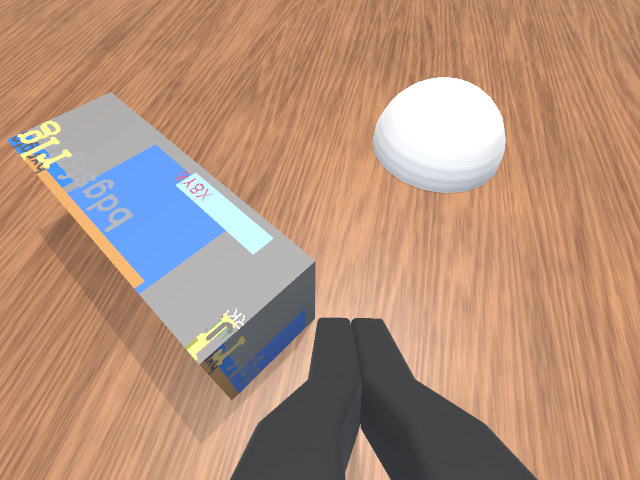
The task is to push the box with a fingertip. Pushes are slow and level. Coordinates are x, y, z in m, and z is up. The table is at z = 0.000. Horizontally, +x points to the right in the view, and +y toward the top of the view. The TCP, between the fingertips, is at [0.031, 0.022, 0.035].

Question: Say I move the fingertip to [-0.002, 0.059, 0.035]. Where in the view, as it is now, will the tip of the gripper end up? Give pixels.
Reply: [249, 236]

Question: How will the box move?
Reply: It slides, and turns counterclockwise by about 10° (seen from above).

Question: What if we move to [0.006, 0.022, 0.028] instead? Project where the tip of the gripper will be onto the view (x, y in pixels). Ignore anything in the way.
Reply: [265, 347]

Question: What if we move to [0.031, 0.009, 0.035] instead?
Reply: [352, 388]

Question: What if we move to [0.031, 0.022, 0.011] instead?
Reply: [344, 363]

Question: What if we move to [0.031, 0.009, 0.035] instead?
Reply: [352, 390]

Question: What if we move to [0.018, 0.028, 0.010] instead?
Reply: [305, 348]
